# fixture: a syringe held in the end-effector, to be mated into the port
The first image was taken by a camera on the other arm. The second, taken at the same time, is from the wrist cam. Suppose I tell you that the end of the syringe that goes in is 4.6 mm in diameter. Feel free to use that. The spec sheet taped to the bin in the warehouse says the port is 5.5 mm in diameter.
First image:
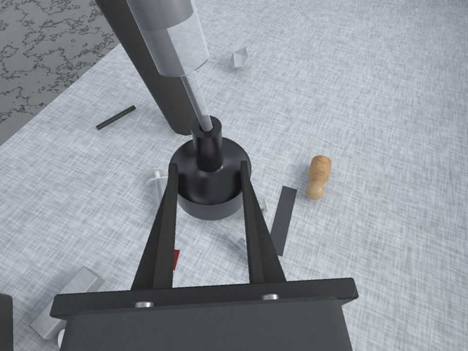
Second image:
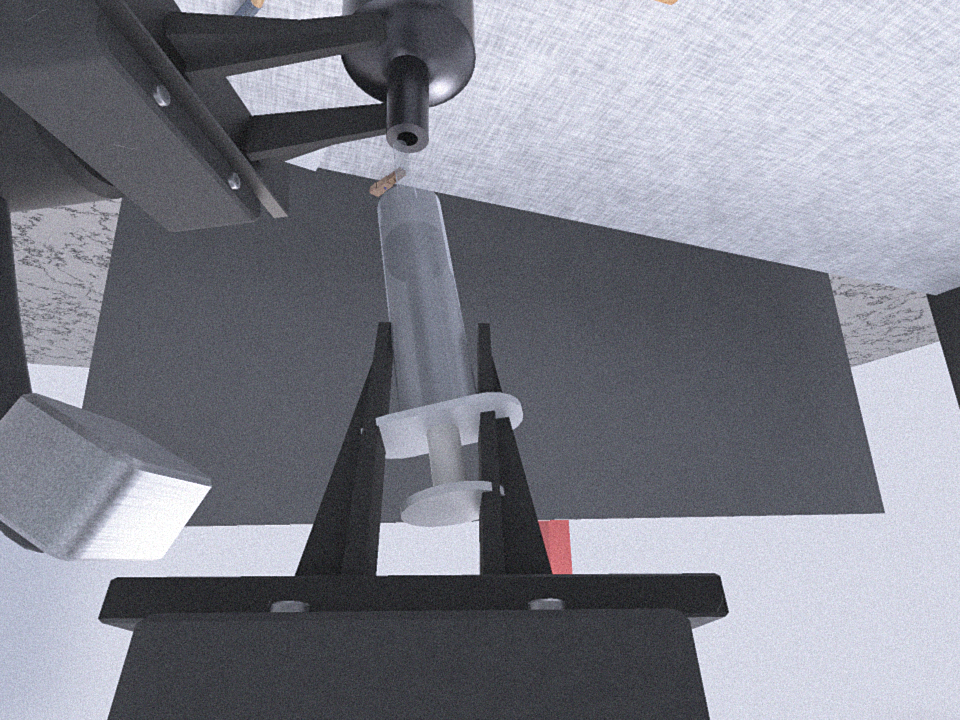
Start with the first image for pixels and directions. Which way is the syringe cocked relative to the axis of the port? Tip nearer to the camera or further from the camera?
Nearer
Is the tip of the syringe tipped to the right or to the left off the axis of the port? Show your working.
Tip at (207,128)
30 mm back along its center line: (176,42)
If it were straight, that would be at (200,49)
The difference has a component of 24.3 px to the left
At about 3.79 px/mm, that's 24.3 / 3.79 = 6.4 mm
Its tail end leans asin(6.4 / 30) = 12° that way, so its tip points to the right
So: Right
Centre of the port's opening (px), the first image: (206,126)
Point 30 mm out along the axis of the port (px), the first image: (199,50)
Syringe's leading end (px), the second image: (399,146)
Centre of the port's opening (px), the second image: (407,138)
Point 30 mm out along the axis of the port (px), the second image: (406,238)
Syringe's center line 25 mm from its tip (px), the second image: (409,210)
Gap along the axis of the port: 1.6 mm
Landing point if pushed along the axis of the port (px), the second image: (399,141)
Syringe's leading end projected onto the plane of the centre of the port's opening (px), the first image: (207,131)
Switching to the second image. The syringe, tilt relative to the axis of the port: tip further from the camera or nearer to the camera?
Further
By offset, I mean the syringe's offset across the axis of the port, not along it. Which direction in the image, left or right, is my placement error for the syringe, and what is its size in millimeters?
Left, 2.0 mm
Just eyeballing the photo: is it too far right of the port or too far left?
It's too far left.
